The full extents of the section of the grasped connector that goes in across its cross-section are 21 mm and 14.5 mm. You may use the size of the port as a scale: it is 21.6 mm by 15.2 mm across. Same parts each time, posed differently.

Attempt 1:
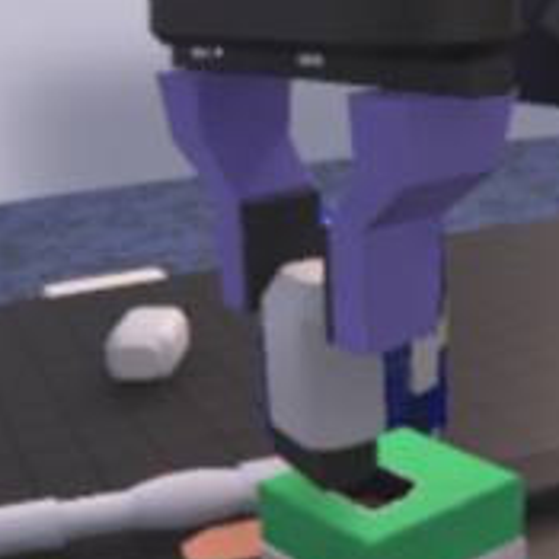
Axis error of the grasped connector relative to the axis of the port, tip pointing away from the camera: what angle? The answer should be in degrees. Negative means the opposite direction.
0
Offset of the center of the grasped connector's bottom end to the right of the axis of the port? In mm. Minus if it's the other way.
-7.3
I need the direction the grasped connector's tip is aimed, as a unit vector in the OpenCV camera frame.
[0.00, 0.95, 0.32]

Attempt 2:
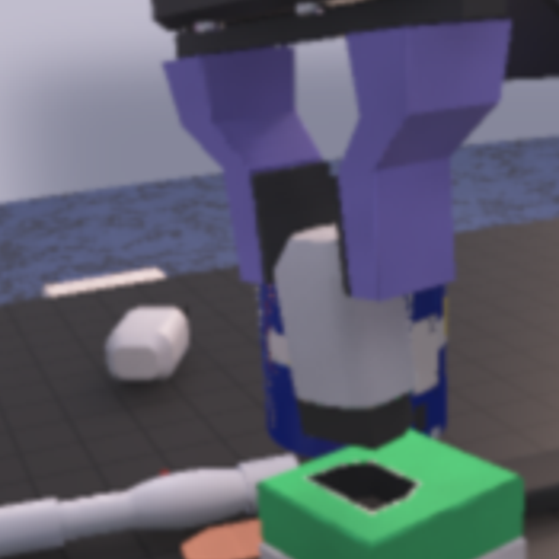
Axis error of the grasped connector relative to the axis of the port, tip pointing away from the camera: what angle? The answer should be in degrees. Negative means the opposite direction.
-3
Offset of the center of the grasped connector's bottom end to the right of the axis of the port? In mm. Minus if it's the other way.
-0.1
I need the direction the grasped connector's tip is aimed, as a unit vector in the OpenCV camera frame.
[0.12, 0.95, 0.27]

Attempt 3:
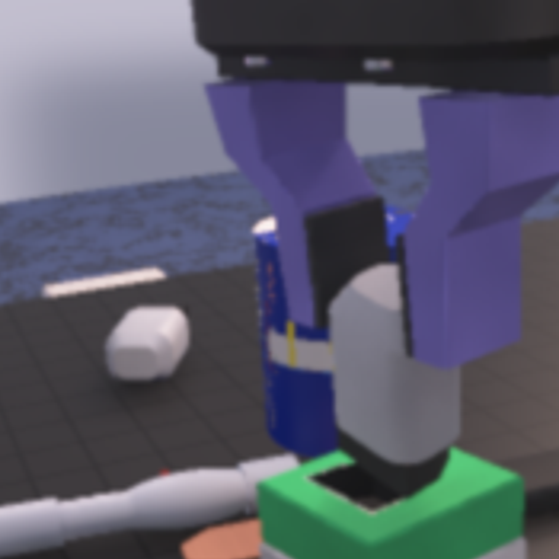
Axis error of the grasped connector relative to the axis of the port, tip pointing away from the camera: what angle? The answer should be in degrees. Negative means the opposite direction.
15
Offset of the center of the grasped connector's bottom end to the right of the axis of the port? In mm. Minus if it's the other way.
6.8
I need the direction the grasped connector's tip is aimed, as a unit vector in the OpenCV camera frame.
[-0.03, 0.83, 0.55]

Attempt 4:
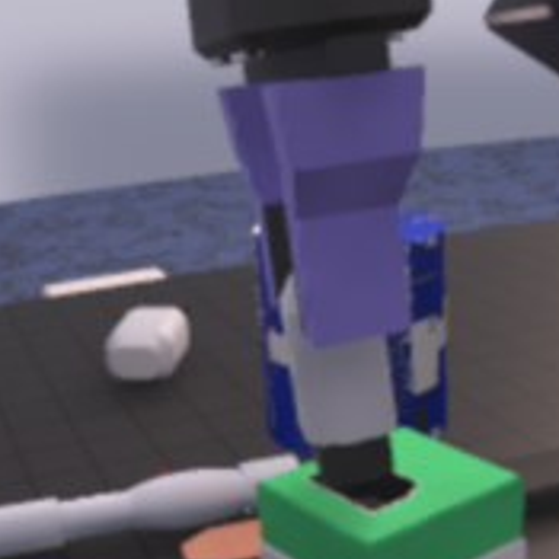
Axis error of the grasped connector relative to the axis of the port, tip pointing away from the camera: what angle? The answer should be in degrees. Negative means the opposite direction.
-5
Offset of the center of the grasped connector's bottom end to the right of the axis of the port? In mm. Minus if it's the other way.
-2.4
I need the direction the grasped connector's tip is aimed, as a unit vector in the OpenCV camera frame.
[0.11, 0.96, 0.25]

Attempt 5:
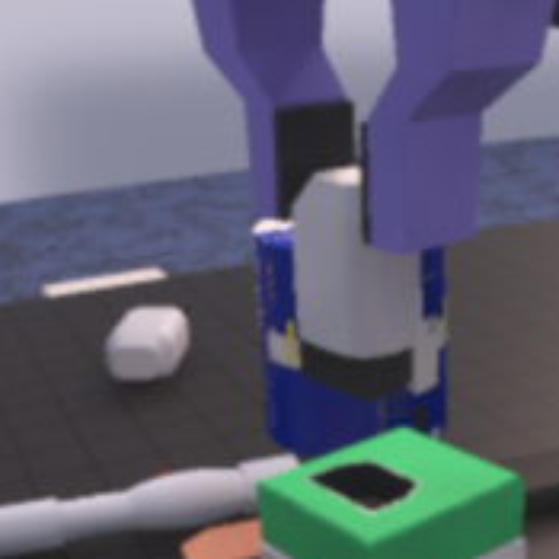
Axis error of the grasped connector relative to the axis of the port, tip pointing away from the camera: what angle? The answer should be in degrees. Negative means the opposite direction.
0
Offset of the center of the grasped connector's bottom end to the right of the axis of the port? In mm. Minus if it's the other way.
0.0
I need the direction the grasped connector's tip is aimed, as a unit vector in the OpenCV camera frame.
[0.00, 0.95, 0.32]

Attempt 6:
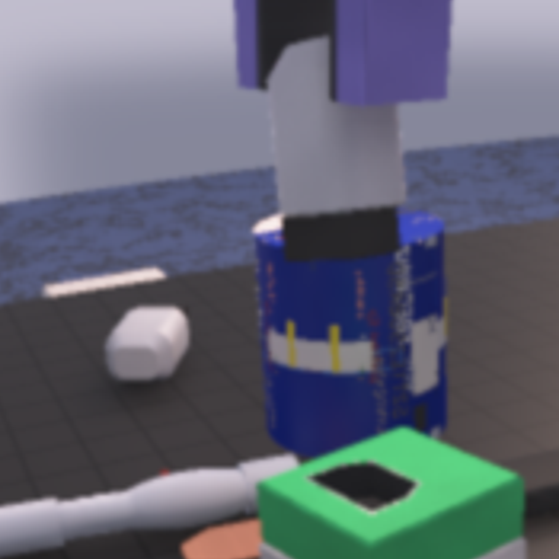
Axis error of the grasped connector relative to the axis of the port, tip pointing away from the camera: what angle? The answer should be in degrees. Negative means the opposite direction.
-11
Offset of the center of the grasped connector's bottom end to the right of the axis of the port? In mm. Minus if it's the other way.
-1.7
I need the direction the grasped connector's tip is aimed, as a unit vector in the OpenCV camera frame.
[0.09, 0.99, 0.14]

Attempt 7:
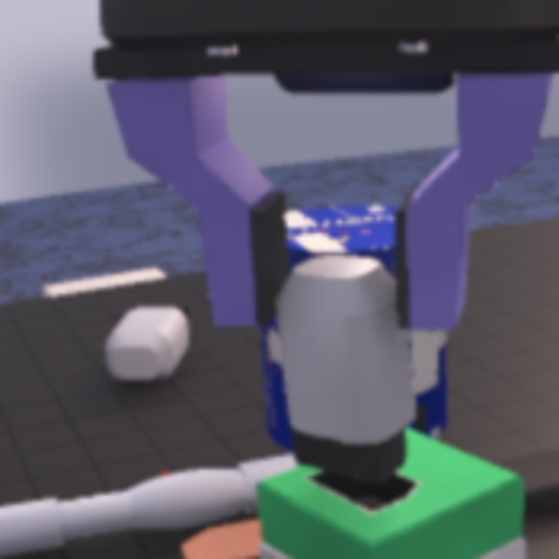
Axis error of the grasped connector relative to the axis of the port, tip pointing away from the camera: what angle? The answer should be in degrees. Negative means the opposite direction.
2
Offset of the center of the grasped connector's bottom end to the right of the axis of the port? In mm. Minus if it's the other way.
-1.5
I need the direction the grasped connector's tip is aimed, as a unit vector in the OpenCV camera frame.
[0.06, 0.93, 0.35]

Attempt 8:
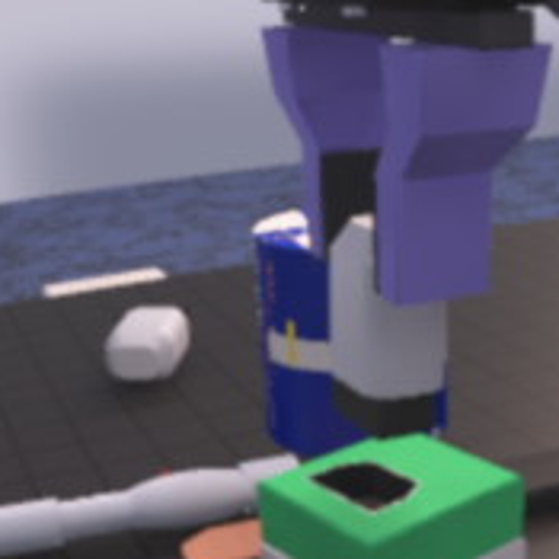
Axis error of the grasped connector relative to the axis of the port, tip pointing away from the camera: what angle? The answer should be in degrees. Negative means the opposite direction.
-2
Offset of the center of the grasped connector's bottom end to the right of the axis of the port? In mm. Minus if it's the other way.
4.7
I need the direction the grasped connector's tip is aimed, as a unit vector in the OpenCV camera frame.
[-0.03, 0.96, 0.27]
